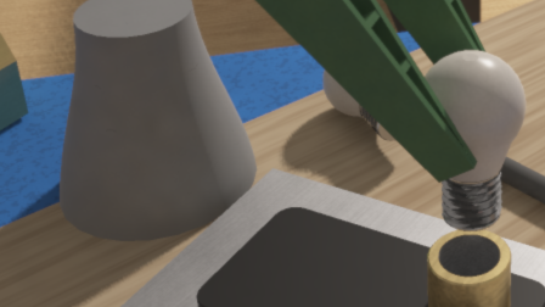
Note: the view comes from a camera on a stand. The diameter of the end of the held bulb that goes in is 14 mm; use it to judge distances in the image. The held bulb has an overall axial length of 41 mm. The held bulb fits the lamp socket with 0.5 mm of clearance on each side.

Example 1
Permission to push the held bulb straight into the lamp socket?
No. Tilt the held bulb's tail end 2° toward the camera, pivoting on its bottom. Shift the held bulb 1.3 mm away from the camera. Then guide it straight in.
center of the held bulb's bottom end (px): [471, 214]
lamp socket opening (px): [469, 255]
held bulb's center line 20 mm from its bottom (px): [471, 141]
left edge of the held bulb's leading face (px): [442, 215]
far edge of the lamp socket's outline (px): [469, 234]
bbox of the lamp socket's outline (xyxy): [438, 234, 500, 277]
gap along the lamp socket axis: 13.3 mm
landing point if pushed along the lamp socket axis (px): [471, 258]
